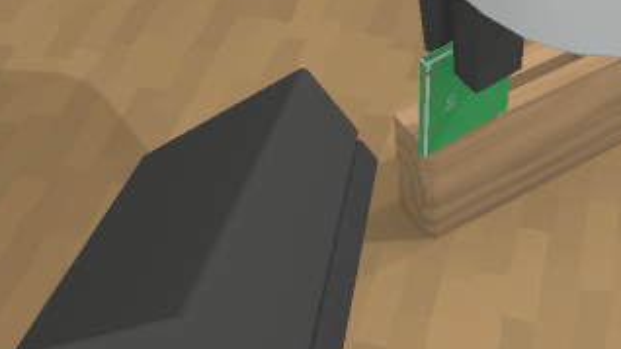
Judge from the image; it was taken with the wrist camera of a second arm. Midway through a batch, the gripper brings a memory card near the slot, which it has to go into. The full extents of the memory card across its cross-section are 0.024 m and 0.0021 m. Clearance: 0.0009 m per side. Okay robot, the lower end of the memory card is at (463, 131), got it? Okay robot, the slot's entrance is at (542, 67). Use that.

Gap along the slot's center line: 2 mm
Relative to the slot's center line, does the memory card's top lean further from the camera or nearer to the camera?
Nearer
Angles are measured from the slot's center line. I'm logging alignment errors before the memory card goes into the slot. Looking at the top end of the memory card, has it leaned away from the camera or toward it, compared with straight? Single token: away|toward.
toward
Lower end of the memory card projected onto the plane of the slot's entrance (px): (463, 136)
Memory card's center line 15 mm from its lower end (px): (466, 88)
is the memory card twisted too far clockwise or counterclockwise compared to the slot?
counterclockwise
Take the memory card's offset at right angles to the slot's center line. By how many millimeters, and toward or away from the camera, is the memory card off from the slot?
25 mm toward the camera.
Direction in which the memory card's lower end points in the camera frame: [-0.09, 0.69, 0.71]
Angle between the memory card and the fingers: 7 degrees
